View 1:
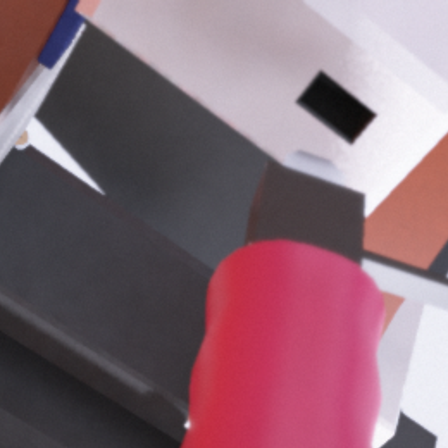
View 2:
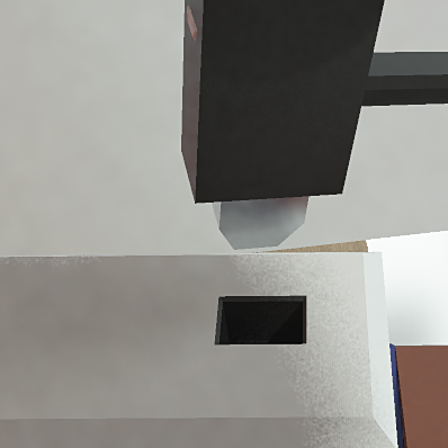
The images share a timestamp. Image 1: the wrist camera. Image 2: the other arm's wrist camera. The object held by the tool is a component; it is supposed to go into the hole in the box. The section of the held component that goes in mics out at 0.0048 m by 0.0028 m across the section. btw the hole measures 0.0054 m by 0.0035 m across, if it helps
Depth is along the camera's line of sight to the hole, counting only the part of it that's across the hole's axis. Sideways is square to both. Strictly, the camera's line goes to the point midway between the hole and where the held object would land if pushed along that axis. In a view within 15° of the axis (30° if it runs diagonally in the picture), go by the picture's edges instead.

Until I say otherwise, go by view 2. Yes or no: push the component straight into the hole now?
No. Swing the component's tail end 9° left and 4° toward the camera, pivoting on its leading end. Turn it 15° clockwise, as seen from its tail end. Then push it straight in.
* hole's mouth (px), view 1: (336, 108)
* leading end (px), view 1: (312, 162)
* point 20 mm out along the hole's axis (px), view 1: (273, 255)
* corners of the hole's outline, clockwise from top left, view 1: (321, 73), (374, 115), (350, 142), (298, 102)
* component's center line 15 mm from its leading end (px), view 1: (298, 287)
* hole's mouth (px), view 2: (261, 319)
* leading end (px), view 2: (253, 239)
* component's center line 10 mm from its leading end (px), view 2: (271, 85)
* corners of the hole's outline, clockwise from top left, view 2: (222, 299), (303, 298), (302, 340), (218, 341)
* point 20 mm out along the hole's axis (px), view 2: (235, 54)
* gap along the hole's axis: 8 mm
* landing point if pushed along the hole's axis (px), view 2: (261, 321)
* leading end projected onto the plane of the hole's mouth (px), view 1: (335, 109)
